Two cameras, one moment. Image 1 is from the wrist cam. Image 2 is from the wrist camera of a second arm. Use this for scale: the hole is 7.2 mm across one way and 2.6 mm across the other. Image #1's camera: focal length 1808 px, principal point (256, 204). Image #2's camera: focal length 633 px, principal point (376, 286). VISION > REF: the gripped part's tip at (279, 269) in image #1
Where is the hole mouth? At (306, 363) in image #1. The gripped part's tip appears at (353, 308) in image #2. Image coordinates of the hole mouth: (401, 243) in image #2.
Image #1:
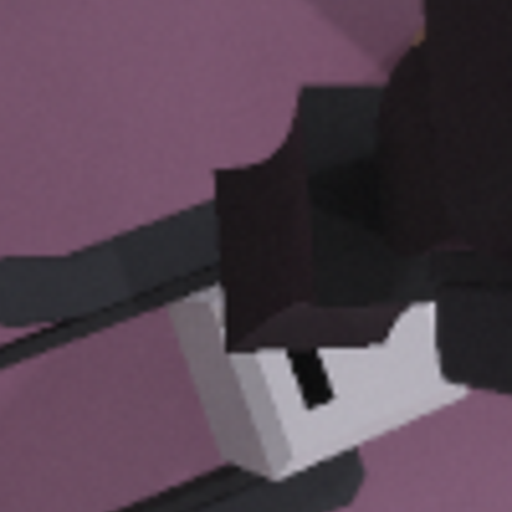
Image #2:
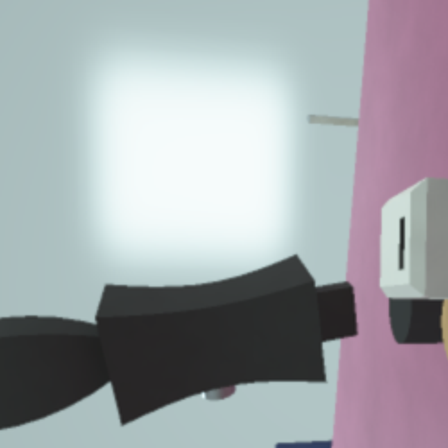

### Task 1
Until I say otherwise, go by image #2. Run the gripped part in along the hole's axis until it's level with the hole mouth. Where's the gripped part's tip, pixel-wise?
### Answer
(404, 309)

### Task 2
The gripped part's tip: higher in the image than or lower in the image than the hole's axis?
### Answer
lower

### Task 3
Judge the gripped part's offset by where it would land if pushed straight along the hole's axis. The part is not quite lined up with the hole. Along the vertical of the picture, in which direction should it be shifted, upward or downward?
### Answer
Upward

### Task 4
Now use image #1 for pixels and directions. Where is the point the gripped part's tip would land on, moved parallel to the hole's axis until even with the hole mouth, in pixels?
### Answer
(251, 267)

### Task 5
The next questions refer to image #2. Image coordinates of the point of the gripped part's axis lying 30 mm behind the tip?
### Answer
(109, 352)

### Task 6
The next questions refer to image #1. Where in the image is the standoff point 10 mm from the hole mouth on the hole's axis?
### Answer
(352, 373)

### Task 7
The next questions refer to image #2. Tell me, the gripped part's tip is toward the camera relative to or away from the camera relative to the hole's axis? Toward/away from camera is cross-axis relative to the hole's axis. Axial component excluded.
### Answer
toward

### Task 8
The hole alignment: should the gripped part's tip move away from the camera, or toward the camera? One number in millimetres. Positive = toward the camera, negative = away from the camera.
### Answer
-2.1

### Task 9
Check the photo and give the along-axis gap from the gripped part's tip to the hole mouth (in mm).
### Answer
6.9 mm

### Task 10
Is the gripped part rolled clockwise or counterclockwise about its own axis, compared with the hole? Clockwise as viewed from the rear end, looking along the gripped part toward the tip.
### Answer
clockwise

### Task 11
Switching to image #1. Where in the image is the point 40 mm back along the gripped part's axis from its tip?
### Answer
(463, 155)

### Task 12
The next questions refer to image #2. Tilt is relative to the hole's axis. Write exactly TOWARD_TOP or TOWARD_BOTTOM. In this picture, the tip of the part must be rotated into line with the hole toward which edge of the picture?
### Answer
TOWARD_BOTTOM

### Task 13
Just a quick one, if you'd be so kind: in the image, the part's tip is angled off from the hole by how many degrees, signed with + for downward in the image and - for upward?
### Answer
-11°

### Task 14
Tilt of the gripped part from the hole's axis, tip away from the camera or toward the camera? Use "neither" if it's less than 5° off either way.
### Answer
neither

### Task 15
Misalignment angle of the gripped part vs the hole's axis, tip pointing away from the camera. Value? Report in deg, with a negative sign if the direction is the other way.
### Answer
1

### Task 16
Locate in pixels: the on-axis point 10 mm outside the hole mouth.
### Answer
(329, 240)

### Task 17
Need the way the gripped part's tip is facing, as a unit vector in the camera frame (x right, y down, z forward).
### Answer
[0.95, -0.17, 0.25]

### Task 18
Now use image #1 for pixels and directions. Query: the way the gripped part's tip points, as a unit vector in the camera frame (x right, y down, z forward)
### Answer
[-0.24, 0.19, 0.95]
